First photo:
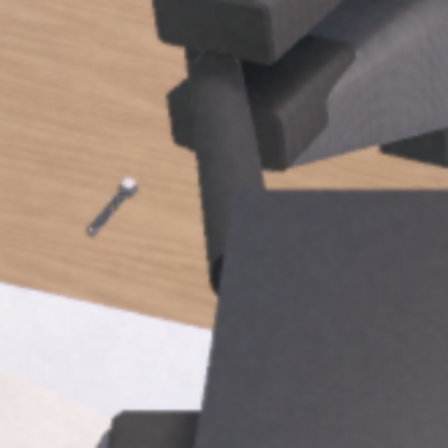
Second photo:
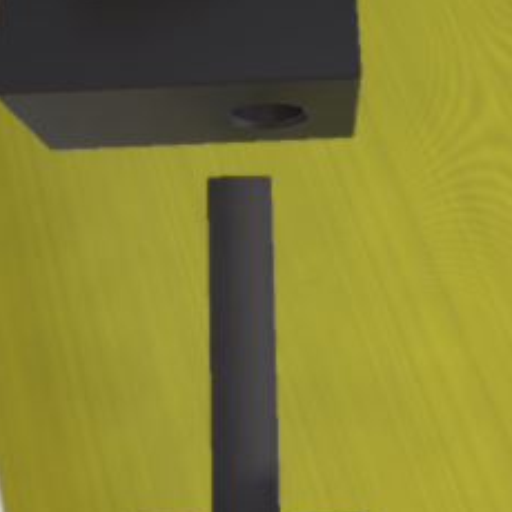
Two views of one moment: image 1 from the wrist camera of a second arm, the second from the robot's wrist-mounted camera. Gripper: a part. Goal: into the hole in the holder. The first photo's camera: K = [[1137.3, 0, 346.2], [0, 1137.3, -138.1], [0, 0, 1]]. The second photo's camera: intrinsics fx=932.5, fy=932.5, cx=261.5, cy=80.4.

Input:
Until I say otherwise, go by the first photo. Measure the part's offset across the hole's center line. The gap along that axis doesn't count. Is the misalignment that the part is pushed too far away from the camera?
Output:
Yes
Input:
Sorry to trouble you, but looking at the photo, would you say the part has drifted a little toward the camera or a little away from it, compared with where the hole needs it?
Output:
away
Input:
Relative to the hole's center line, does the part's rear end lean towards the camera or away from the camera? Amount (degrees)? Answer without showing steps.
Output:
2 deg away
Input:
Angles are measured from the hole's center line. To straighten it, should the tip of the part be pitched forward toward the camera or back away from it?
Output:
The tip should be pitched back away from the camera.
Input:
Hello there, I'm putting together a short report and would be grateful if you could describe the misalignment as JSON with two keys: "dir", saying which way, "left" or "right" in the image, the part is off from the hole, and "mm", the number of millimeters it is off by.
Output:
{"dir": "left", "mm": 8.1}
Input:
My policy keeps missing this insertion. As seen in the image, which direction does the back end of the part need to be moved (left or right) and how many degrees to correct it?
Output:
Right, 10 degrees
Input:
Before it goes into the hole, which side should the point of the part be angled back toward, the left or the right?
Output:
It should be angled back toward the left.
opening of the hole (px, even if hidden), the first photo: (340, 270)
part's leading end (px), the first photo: (245, 275)
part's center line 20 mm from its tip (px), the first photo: (226, 152)
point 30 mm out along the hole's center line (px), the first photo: (341, 88)
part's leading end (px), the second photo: (239, 177)
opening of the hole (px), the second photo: (267, 116)
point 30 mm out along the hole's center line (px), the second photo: (277, 462)
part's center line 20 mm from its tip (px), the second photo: (243, 383)
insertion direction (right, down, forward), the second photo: [-0.03, -0.94, 0.34]
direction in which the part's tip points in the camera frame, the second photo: [-0.02, -0.99, 0.16]
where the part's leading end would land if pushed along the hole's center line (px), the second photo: (238, 142)
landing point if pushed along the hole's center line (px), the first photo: (242, 303)
